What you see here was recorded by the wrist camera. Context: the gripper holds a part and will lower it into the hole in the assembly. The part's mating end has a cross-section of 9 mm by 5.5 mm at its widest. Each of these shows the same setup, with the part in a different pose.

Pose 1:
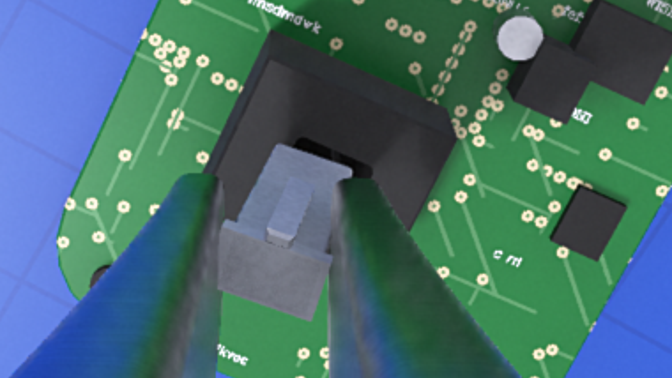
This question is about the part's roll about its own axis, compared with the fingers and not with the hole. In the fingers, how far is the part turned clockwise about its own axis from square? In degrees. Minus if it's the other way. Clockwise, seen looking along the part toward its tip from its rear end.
15.4
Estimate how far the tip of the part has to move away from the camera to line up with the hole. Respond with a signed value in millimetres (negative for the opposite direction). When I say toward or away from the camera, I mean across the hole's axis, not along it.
1
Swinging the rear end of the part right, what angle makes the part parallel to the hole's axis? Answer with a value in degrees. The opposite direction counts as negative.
8.2
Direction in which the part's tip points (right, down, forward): [0.12, -0.22, 0.97]

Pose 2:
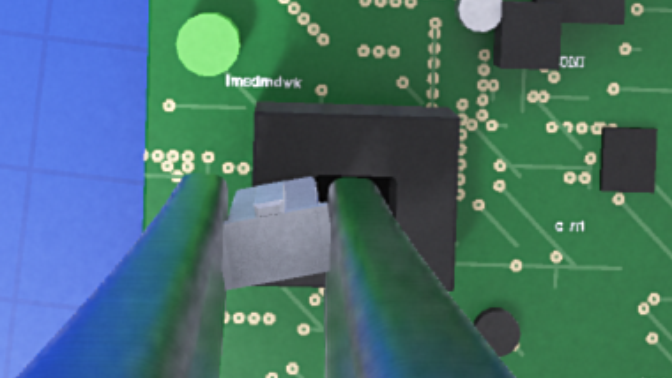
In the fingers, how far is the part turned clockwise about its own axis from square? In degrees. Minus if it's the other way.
-12.1
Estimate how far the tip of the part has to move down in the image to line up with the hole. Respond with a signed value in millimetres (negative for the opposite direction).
0
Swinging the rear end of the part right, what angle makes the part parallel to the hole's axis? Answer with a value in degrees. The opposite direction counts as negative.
0.2
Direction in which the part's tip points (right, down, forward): [-0.02, -0.01, 1.00]

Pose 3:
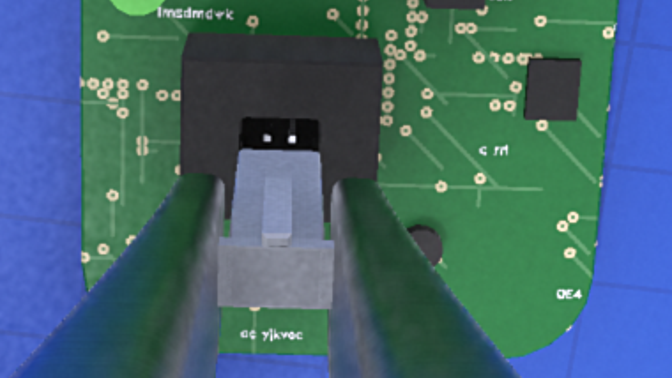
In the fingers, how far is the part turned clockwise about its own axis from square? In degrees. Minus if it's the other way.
0.0
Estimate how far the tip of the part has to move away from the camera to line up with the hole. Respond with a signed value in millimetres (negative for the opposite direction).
0
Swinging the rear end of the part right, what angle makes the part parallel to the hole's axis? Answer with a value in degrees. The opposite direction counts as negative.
0.0
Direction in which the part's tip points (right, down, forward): [-0.02, -0.24, 0.97]
